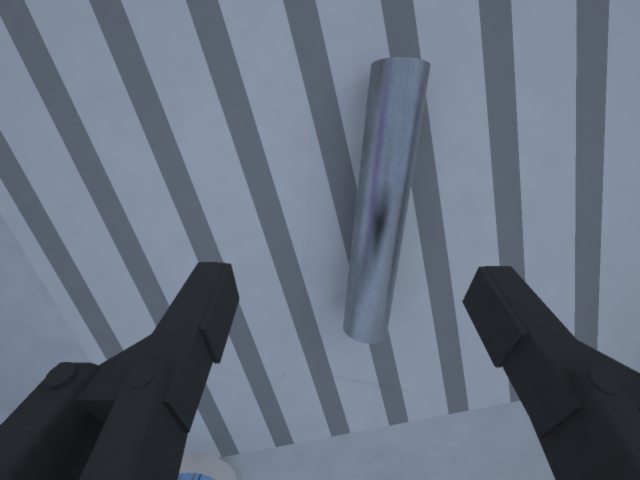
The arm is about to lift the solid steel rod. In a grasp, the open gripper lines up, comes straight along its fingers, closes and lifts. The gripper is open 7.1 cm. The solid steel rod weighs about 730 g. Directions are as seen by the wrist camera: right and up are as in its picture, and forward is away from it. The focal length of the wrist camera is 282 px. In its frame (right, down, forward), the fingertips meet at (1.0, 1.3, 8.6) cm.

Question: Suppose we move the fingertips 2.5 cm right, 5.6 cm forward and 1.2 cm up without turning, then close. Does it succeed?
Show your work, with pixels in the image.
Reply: Open fingertips: (318, 241) and (459, 243)
Their height above the table: 3.6 cm
Way in: clear.
Between the pads: nothing. They close 0.6 cm short of it.
Answer: No
